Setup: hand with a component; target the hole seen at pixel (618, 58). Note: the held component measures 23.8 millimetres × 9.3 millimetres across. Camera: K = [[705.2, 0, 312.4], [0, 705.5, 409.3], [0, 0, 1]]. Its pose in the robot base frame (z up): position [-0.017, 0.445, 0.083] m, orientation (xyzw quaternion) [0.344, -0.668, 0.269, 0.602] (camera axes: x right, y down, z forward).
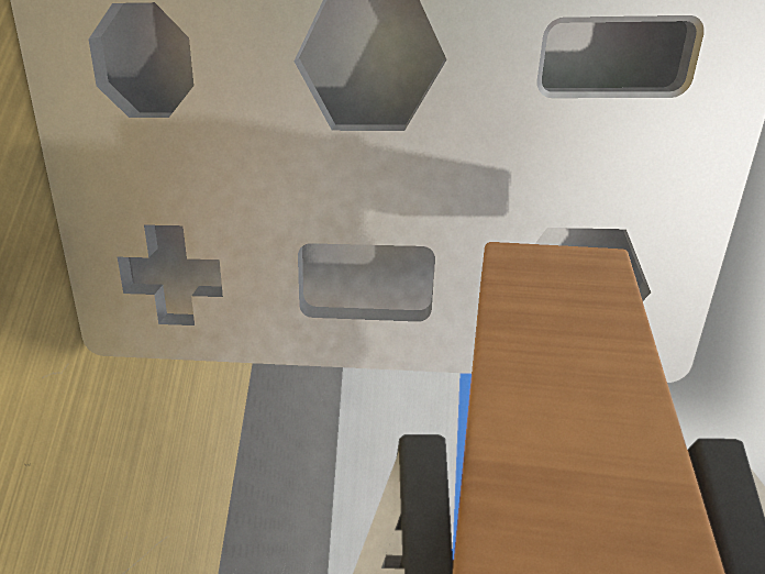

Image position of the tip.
(551,270)

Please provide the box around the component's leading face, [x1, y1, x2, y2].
[479, 241, 629, 299]

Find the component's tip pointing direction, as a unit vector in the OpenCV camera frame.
[0.23, -0.58, 0.78]

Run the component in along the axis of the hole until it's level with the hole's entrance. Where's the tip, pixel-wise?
(531,220)

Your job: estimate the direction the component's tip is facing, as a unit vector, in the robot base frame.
[-0.04, -0.99, 0.09]

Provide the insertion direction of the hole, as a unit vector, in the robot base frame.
[-0.12, -0.99, 0.00]

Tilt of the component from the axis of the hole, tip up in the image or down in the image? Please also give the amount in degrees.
4° up

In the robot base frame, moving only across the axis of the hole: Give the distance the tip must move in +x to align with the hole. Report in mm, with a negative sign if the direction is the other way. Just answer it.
30.4

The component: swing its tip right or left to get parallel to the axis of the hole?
left

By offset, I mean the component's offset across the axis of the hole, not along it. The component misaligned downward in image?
Yes

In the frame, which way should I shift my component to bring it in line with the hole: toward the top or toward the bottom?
top

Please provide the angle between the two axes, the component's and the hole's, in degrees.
7
